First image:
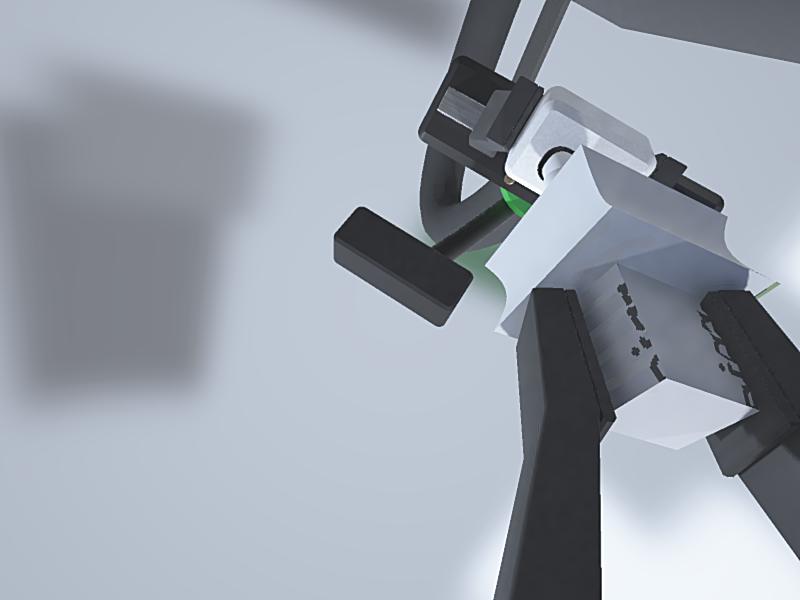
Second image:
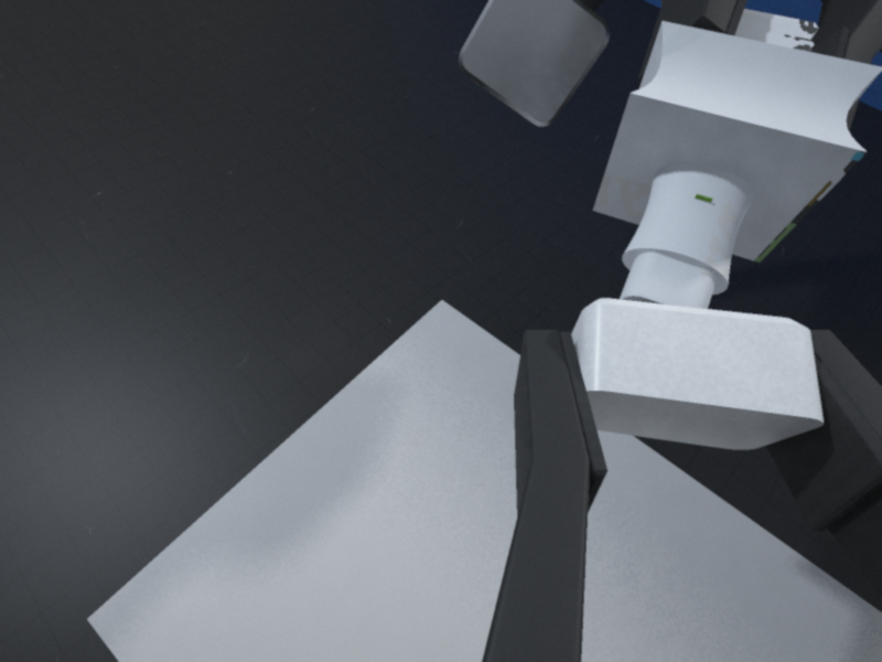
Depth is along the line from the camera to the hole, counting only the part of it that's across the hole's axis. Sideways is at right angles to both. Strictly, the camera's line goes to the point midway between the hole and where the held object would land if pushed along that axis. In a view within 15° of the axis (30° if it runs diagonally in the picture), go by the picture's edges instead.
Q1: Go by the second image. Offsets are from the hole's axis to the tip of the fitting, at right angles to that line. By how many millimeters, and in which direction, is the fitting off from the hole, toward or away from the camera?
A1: 1 mm away from the camera
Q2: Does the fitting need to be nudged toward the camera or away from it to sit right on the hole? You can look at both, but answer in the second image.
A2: Toward it
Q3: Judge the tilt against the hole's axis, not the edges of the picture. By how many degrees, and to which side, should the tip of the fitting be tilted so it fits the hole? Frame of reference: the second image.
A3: 16° to the right
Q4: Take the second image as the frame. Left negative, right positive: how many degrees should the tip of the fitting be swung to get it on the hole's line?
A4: 16°
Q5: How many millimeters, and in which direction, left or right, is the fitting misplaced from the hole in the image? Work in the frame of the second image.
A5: 1 mm, left
